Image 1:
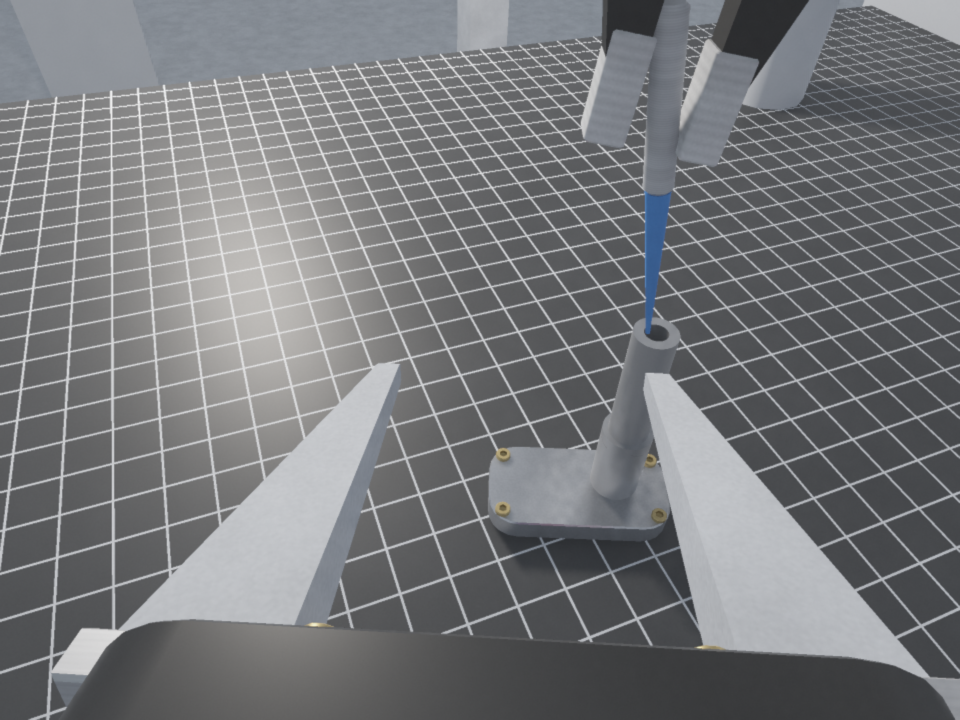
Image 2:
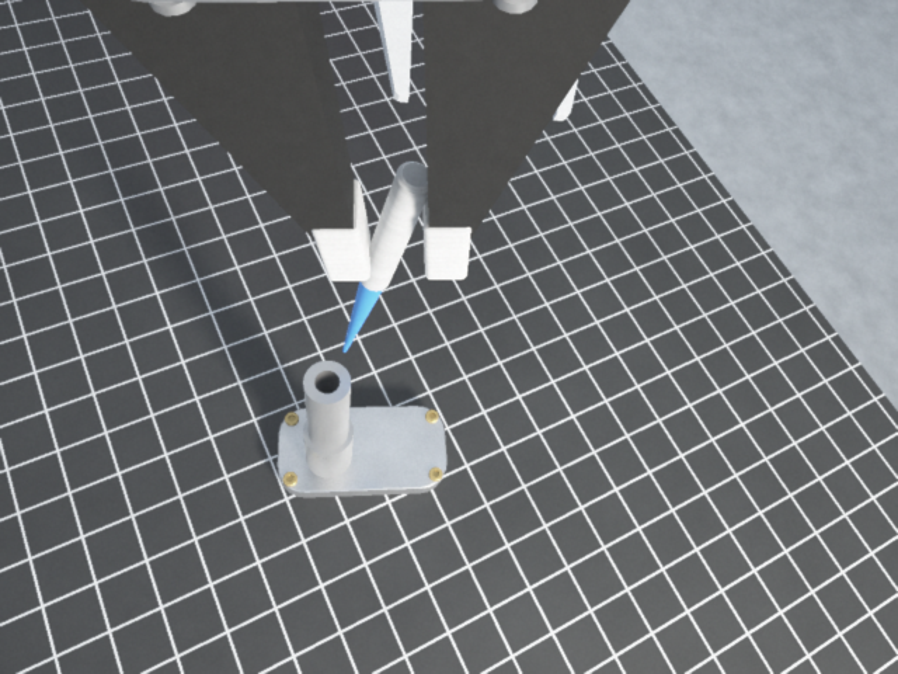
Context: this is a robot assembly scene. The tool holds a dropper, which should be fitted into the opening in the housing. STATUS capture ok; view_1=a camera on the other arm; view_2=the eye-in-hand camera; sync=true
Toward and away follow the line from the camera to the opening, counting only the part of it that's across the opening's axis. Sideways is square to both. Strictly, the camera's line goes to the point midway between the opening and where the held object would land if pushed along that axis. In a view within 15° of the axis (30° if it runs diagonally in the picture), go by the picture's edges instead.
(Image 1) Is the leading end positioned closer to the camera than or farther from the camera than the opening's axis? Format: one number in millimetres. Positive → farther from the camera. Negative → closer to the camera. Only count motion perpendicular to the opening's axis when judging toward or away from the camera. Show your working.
Image 1: leading end at [647, 332], opening at [656, 332]
Image 2: leading end at [344, 350], opening at [327, 382]
Let g be the gap along the axis, d the offset away from image 1's camera, and s the offset to the right in image 1
s ≈ -2.6 mm
In image 1 it looks -0.6 mm out along the axis: 0.76 g + 0.65 d + 0.01 s = -0.6
In image 2 it looks 9.8 mm out along the axis: 0.38 g - 0.87 d + 0.32 s = 9.8
Solving: g = 7.1 mm, d = -9.1 mm
Final answer: -9.1
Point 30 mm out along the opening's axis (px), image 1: [679, 256]
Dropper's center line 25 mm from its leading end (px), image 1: [652, 263]
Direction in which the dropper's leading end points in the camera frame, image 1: [0.10, 0.73, 0.67]
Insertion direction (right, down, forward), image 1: [-0.04, 0.70, 0.71]
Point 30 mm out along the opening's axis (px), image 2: [326, 340]
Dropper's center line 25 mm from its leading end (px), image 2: [358, 316]
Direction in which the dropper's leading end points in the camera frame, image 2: [-0.29, 0.40, 0.87]
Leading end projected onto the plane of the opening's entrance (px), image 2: [344, 359]
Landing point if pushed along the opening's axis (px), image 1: [643, 349]
